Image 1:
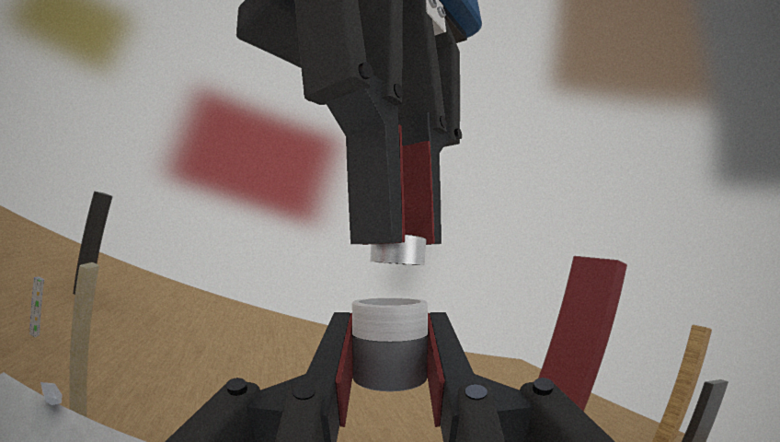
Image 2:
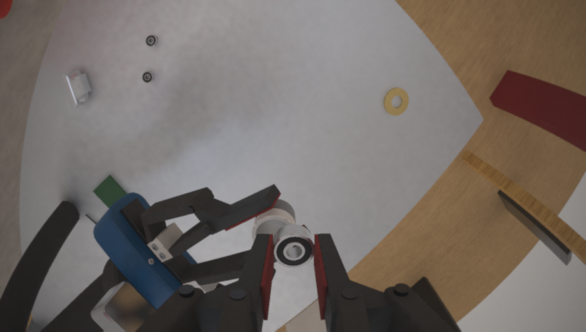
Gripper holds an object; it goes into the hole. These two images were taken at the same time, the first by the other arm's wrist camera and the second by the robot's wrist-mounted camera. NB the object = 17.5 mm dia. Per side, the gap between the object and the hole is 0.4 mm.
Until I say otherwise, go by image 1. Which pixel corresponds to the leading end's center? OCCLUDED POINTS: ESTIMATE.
(397, 263)
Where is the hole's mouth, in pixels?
(390, 301)
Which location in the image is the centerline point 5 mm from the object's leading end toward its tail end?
(398, 247)
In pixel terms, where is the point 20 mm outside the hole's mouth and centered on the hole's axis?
(390, 233)
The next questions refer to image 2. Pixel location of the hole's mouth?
(274, 236)
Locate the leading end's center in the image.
(292, 241)
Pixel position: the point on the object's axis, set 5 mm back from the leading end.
(293, 247)
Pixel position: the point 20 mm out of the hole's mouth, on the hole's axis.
(272, 258)
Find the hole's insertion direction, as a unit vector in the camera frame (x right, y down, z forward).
[-0.02, -0.22, 0.97]
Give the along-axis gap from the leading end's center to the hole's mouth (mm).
11.1
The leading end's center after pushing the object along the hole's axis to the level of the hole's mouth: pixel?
(292, 230)
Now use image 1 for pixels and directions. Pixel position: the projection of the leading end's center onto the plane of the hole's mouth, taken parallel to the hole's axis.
(397, 298)
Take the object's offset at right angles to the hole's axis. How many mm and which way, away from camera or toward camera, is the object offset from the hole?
9.1 mm away from the camera.
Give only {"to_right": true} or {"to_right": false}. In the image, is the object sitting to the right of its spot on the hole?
{"to_right": true}
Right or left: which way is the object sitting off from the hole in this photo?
right
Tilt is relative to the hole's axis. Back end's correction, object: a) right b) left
b
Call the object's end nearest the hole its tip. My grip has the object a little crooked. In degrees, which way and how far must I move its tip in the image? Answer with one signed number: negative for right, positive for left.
-4°
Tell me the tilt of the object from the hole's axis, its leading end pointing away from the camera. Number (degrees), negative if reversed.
-1
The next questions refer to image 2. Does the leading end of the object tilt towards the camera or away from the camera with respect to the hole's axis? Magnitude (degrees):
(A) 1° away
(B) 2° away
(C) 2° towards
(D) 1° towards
C
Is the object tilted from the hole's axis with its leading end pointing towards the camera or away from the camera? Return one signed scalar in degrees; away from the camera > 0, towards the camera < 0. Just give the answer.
-2
